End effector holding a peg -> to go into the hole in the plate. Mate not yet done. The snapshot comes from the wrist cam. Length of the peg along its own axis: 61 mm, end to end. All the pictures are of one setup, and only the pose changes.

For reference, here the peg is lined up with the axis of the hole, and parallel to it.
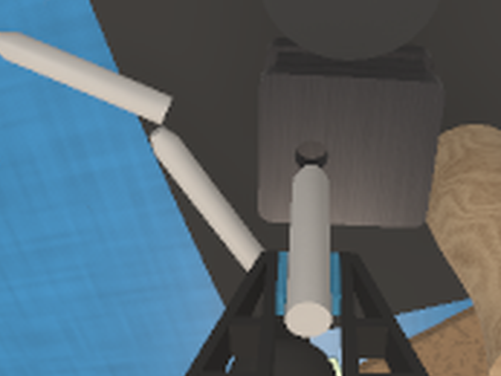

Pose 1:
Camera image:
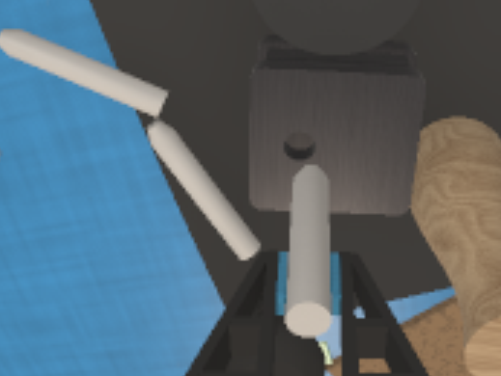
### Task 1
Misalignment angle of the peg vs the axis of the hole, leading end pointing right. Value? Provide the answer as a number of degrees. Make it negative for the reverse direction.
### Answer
0
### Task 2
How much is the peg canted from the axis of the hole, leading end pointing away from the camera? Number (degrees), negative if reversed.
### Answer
0
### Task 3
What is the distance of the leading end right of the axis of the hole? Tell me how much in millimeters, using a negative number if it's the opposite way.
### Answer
3.5
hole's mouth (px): (299, 146)

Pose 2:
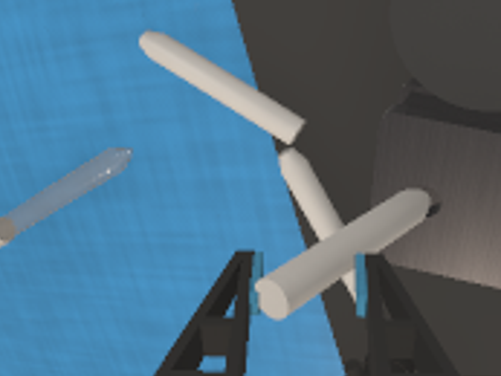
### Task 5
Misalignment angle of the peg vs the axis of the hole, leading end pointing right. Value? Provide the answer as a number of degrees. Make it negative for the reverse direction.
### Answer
20
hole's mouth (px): (424, 201)

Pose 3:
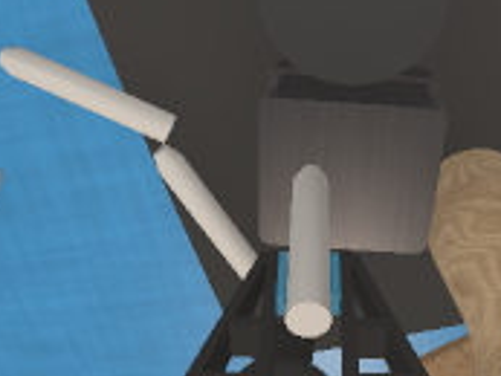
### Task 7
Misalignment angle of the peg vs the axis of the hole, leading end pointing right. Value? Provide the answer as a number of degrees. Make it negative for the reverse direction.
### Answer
-2
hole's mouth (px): (311, 180)
